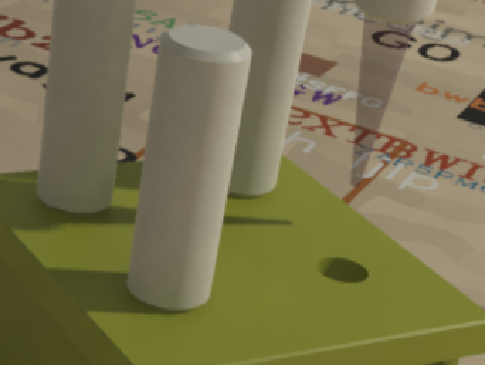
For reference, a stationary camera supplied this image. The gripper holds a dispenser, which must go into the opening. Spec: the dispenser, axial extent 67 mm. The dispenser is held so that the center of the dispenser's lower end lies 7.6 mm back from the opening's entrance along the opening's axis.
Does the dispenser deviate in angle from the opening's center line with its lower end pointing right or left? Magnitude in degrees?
right, 1 degree
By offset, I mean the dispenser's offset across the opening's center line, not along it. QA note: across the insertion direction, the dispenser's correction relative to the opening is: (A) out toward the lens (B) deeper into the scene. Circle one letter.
A
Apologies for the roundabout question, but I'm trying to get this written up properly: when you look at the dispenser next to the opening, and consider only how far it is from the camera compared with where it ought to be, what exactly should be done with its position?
Move it closer to the camera
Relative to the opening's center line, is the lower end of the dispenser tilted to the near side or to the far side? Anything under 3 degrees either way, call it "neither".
far side
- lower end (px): [355, 184]
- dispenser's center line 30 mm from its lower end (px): [392, 6]
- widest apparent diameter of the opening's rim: 54 px
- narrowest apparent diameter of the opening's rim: 23 px
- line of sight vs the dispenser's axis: 60 degrees
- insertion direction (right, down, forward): [-0.14, 0.80, 0.59]
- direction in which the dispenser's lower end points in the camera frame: [-0.09, 0.72, 0.69]
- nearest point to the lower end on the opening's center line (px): [352, 225]
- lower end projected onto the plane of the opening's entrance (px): [345, 227]
